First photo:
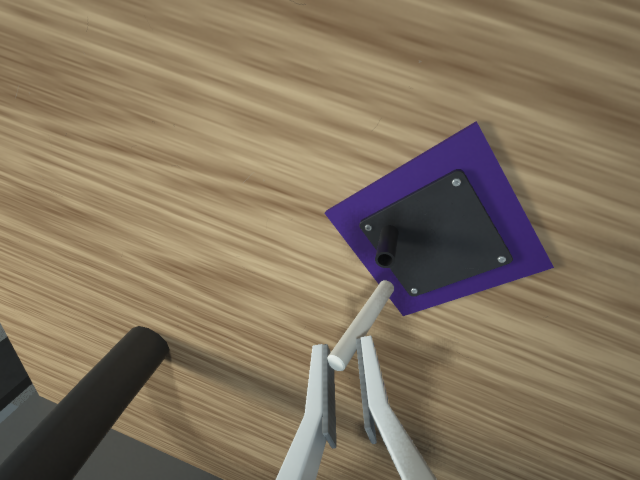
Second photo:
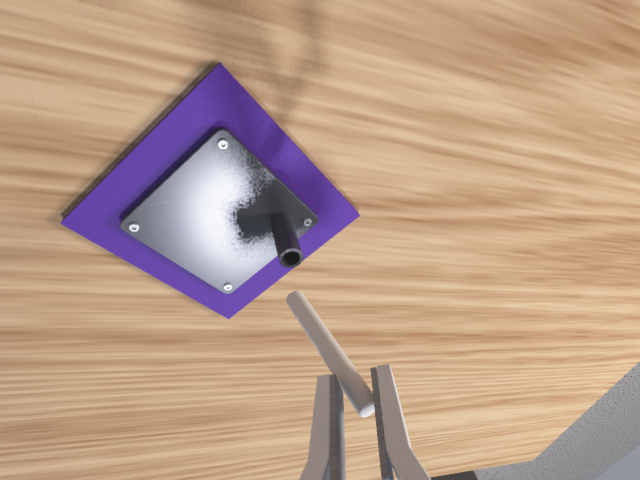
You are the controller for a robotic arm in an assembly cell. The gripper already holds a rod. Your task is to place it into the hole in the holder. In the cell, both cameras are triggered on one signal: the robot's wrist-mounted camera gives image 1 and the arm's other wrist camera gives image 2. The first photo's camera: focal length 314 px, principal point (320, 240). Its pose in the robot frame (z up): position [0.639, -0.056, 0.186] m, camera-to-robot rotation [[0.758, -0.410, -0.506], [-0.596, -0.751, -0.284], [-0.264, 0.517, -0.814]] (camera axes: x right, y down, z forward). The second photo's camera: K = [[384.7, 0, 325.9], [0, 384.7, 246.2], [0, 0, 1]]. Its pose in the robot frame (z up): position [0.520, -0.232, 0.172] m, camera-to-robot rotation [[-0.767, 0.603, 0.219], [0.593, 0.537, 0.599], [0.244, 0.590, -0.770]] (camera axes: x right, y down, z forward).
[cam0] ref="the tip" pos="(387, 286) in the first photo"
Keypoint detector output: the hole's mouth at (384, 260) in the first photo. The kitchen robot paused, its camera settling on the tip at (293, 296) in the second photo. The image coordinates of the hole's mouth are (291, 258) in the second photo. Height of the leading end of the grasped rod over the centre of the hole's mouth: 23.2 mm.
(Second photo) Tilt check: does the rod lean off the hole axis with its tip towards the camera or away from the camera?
Towards
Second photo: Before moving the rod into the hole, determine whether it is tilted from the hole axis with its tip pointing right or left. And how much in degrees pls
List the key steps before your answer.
Tip at (293, 296)
50 mm back along its center line: (363, 400)
If it were straight, that would be at (323, 411)
The difference has a component of 42.4 px right
At about 3.26 px/mm, that's 42.4 / 3.26 = 13.0 mm
Its back end leans asin(13.0 / 50) = 15° that way, so its tip points left
=> 15 degrees left
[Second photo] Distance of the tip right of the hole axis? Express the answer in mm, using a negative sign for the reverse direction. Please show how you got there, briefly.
Tip at (293, 296), hole at (291, 258)
Gap along the axis ≈ 23.2 mm
Pushed straight in, it lands at (284, 261)
Its miss has a component of 7.4 px left
Scale that way ≈ 2.25 px/mm
Offset = 7.4 / 2.25 = 3.3 mm
=> -3.3
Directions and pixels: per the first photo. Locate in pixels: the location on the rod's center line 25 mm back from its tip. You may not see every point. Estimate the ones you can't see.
(366, 316)
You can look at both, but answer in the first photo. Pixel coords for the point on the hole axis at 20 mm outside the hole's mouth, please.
(381, 282)
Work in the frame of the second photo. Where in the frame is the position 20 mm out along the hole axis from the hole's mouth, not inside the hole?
(299, 288)
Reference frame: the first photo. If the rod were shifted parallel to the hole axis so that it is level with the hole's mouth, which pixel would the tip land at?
(390, 259)
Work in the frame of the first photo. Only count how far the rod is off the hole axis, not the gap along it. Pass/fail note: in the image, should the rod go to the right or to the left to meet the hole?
To the left
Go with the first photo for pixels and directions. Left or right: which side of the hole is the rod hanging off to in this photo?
right
